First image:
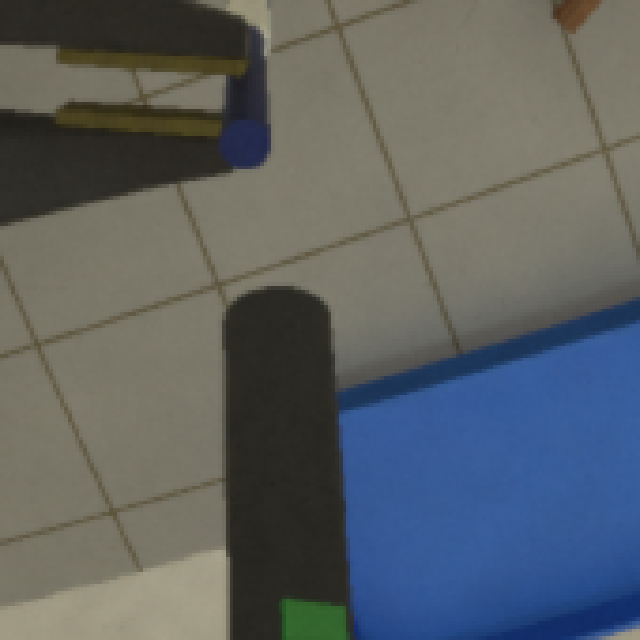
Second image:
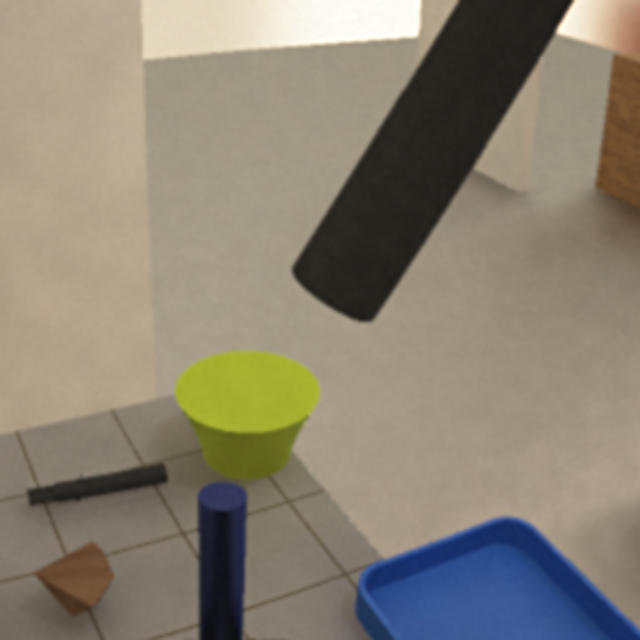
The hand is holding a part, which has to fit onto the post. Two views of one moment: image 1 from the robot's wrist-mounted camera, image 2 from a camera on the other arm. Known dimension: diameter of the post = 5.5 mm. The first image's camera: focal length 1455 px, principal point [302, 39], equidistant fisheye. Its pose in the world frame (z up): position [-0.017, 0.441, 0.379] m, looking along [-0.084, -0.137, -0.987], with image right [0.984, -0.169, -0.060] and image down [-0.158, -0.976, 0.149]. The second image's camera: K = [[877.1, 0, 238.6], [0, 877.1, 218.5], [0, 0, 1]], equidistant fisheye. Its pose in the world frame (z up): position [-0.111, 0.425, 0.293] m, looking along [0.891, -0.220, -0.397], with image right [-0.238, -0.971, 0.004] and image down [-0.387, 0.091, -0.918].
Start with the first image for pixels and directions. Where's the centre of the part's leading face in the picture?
[277, 319]
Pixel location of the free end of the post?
[245, 145]
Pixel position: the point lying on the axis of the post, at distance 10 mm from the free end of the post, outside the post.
[245, 169]
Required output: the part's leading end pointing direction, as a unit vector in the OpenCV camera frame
[-0.05, -0.63, 0.77]
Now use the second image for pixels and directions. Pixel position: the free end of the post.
[222, 495]
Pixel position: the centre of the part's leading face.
[331, 295]
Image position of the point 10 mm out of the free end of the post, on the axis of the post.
[223, 420]
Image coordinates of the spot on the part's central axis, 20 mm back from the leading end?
[435, 132]
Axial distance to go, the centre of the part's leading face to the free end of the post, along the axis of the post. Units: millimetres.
23 mm
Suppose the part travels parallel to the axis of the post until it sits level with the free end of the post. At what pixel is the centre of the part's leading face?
[318, 478]
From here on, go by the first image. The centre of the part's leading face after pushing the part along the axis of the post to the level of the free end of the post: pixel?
[273, 244]
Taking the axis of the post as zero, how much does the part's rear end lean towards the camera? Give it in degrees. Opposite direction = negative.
-30
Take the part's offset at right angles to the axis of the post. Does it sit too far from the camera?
Yes.
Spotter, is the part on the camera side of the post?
No
